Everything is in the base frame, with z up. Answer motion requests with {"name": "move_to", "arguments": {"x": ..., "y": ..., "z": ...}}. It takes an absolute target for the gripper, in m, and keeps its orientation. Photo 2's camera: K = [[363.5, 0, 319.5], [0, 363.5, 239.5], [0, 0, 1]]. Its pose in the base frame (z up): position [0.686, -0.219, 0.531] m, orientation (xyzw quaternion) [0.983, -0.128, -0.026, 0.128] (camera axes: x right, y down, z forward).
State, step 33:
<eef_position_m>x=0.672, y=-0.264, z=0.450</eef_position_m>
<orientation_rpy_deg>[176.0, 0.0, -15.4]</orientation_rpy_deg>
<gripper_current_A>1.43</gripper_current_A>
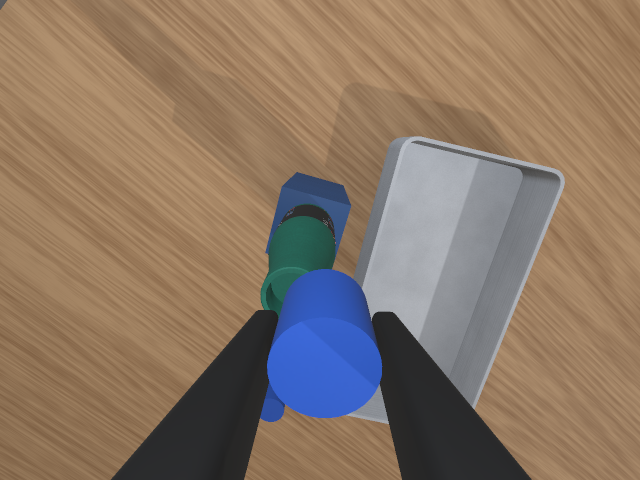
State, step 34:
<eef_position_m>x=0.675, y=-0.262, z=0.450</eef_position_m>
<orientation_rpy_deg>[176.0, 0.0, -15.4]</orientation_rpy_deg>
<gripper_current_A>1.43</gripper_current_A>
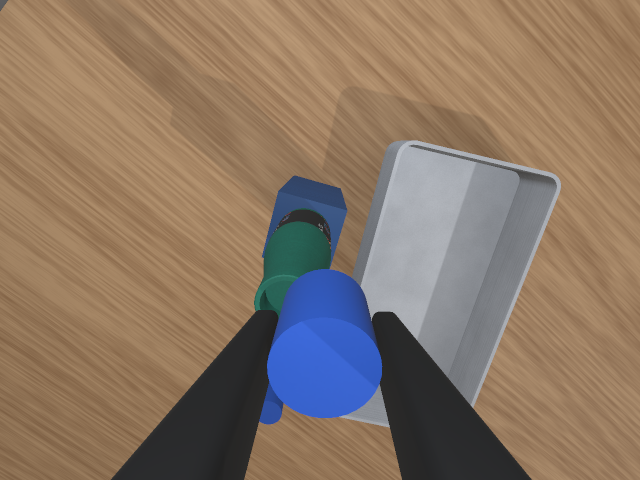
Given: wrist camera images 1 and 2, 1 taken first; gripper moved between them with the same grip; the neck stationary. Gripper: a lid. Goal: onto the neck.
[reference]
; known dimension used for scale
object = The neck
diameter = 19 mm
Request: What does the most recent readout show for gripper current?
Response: 1.43 A
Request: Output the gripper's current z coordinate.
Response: 0.450 m
